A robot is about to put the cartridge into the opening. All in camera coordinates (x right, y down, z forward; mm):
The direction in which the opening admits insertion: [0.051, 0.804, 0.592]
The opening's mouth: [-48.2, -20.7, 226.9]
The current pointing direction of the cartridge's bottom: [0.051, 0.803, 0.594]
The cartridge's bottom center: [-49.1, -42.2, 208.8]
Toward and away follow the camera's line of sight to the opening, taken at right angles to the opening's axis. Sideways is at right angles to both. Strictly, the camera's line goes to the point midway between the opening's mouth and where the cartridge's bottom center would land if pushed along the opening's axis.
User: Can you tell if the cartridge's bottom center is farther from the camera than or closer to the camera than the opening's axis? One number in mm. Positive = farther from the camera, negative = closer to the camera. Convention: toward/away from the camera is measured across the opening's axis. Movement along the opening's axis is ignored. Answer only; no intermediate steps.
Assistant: -1.9
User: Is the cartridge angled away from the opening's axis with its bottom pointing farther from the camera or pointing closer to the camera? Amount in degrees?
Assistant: 0 degrees
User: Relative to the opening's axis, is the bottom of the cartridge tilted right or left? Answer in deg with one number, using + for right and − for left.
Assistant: 0
